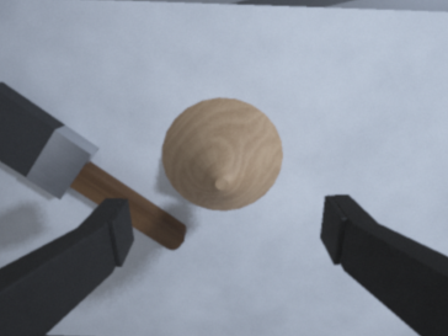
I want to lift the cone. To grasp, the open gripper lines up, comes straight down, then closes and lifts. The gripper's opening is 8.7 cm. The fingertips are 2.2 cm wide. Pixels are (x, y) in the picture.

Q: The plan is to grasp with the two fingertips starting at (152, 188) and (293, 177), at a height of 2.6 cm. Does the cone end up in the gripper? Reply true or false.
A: false
